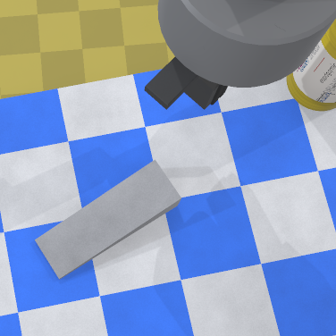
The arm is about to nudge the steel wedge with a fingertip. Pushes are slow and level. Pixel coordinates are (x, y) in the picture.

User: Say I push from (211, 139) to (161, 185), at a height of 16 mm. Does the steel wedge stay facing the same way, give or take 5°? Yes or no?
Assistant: Yes
